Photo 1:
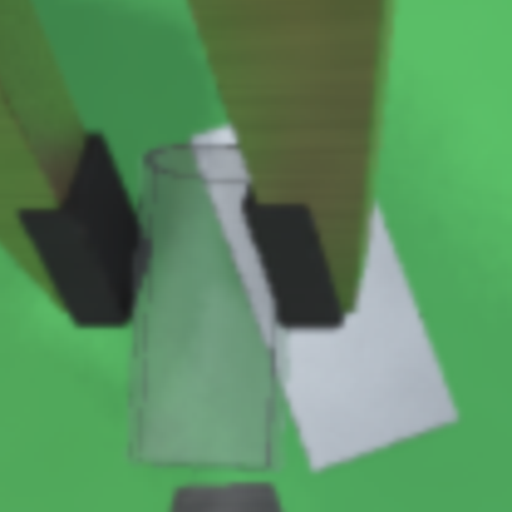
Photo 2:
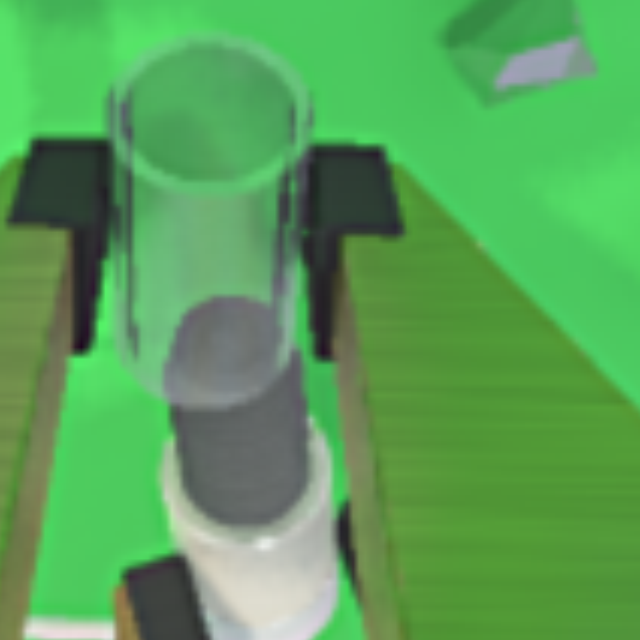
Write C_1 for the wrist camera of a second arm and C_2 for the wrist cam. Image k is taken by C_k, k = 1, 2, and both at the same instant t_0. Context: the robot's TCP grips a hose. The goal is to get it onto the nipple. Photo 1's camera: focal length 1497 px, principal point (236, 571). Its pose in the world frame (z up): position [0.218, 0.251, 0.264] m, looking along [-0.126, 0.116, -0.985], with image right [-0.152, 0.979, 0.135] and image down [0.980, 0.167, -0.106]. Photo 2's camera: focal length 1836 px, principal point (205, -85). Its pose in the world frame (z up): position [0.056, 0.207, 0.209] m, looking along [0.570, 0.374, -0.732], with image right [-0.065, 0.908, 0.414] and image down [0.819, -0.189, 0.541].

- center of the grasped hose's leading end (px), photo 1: (204, 466)
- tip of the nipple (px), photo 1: (224, 486)
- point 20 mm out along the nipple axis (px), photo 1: (218, 300)
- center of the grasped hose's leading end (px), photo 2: (203, 329)
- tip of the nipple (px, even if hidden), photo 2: (229, 343)
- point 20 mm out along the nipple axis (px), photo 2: (214, 220)
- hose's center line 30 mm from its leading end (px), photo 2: (208, 131)
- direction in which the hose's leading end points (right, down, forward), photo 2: [-0.02, 0.71, 0.71]
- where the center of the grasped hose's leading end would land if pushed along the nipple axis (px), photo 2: (205, 341)
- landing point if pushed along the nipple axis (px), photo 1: (204, 487)
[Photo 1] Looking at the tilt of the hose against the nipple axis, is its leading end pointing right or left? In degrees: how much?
left, 5 degrees
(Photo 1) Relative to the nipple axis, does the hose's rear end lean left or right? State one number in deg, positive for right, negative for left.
5
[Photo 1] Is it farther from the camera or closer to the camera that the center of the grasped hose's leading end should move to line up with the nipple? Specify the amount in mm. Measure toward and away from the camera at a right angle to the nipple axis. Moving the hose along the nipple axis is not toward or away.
closer, 1 mm
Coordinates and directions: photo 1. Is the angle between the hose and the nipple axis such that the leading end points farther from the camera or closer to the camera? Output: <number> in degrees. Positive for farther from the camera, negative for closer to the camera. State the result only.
2
